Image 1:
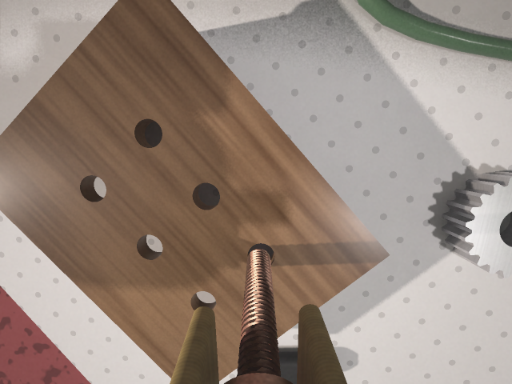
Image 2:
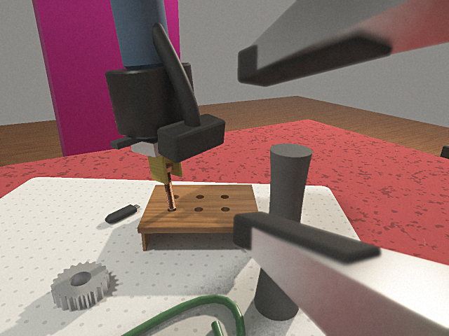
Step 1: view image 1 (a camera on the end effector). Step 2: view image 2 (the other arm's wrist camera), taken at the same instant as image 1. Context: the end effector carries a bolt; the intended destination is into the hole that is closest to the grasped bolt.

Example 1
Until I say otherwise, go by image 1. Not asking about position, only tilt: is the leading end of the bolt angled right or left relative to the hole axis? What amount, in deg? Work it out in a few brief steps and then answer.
Leading end at x=258, y=258
30 mm back along its center line: x=258, y=338
If it were straight, that would be at x=252, y=327
The difference has a component of 6.9 px right
At about 4.81 px/mm, that's 6.9 / 4.81 = 1.4 mm
Its tail end leans asin(1.4 / 30) = 3° that way, so its leading end points left
=> Left, 3 degrees
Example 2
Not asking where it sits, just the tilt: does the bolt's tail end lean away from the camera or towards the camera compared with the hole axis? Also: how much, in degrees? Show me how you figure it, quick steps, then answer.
Leading end at x=258, y=258
30 mm back along its center line: x=258, y=338
If it were straight, that would be at x=252, y=327
The difference has a component of 10.8 px away from the camera
At about 4.28 px/mm, that's 10.8 / 4.28 = 2.5 mm
Its tail end leans asin(2.5 / 30) = 5° that way, so its leading end points towards the camera
=> Away, 5 degrees
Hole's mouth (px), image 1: x=261, y=256
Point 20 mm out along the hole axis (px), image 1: x=258, y=292
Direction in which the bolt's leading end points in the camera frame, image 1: [0.01, -0.23, 0.97]
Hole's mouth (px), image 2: x=171, y=209
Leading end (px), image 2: x=172, y=208
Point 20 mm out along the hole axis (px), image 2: x=170, y=192
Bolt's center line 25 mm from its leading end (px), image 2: x=168, y=186
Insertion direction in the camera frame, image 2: [-0.01, 0.93, 0.37]
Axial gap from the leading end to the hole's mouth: 1.4 mm
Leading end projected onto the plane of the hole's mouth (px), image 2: x=172, y=209
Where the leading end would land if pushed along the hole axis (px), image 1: x=259, y=256
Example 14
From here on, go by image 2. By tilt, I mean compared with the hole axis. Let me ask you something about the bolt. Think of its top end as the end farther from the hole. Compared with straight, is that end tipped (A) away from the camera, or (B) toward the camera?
A
